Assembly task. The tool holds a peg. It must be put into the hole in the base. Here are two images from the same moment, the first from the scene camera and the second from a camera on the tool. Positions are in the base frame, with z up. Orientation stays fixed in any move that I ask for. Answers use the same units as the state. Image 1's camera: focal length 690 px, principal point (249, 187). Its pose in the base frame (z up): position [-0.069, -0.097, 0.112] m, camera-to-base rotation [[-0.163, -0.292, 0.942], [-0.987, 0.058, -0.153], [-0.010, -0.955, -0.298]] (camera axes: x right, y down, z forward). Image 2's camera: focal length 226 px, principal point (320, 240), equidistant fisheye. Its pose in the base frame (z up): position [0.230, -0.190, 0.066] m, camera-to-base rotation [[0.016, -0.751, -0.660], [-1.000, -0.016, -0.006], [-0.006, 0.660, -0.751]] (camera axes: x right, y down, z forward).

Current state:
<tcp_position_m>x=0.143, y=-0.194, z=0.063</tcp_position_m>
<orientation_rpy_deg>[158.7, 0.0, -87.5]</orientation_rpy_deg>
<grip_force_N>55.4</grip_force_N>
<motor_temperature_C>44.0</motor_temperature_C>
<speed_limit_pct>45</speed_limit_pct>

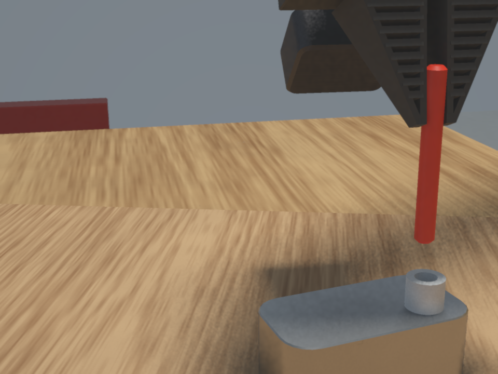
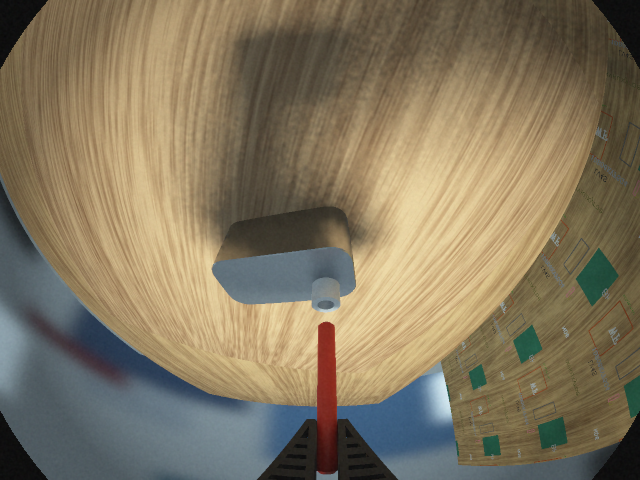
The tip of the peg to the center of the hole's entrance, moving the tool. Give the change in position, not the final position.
x=-0.003, y=0.000, z=-0.012
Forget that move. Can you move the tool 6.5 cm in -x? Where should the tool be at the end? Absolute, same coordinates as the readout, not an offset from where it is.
x=0.078, y=-0.194, z=0.063
